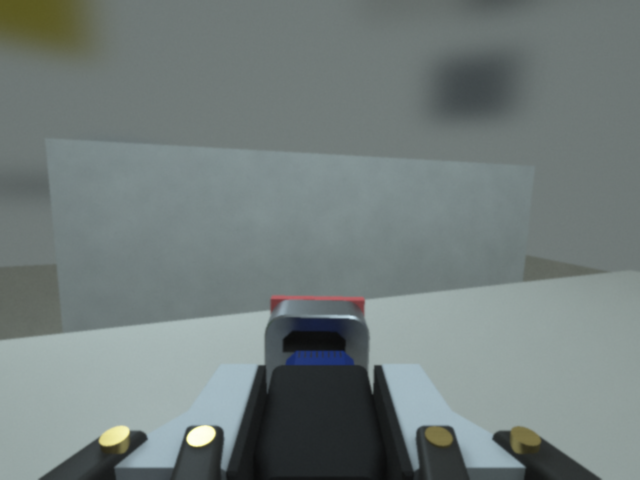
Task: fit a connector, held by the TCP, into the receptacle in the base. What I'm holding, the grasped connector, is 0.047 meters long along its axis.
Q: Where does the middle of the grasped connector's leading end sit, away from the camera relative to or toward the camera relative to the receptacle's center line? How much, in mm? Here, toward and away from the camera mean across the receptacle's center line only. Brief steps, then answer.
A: Tip at (319, 361), receptacle at (314, 342)
Gap along the axis ≈ 9.0 mm
Pushed straight in, it lands at (319, 348)
Its miss has a component of 6.6 px away from the camera
Scale that way ≈ 2.78 px/mm
Offset = 6.6 / 2.78 = 2.4 mm
Answer: Away, 2.4 mm
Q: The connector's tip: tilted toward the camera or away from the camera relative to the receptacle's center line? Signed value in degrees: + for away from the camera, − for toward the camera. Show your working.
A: Tip at (319, 361)
30 mm back along its center line: (320, 431)
If it were straight, that would be at (320, 424)
The difference has a component of 7.9 px away from the camera
At about 3.92 px/mm, that's 7.9 / 3.92 = 2.0 mm
Its back end leans asin(2.0 / 30) = 4° that way, so its tip points toward the camera
Answer: -4
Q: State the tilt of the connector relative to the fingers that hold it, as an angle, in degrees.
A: 0°
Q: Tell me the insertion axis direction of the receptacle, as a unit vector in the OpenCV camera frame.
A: [0.00, -0.15, 0.99]
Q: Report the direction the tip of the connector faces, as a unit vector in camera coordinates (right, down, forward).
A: [0.00, -0.21, 0.98]
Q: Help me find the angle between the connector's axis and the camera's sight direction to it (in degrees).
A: 31°
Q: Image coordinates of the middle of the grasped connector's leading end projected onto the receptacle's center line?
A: (313, 354)
